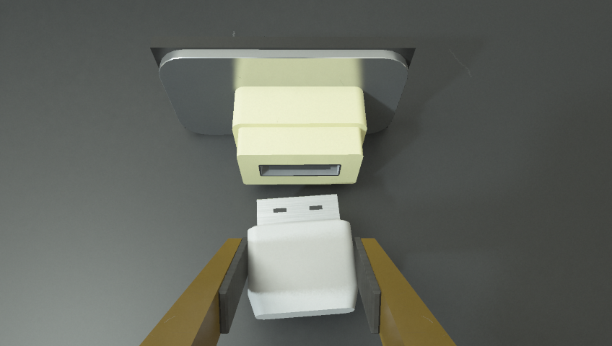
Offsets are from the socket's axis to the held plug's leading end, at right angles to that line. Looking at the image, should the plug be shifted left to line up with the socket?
No
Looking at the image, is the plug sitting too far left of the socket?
Yes
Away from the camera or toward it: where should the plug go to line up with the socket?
Toward it
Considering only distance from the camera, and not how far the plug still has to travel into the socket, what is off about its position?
It is too far from the camera
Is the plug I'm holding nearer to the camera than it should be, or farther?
It's farther than it should be.
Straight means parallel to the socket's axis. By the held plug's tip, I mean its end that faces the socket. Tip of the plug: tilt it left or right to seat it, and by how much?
Right by 3°
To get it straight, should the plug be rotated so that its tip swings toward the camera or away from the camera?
Toward the camera
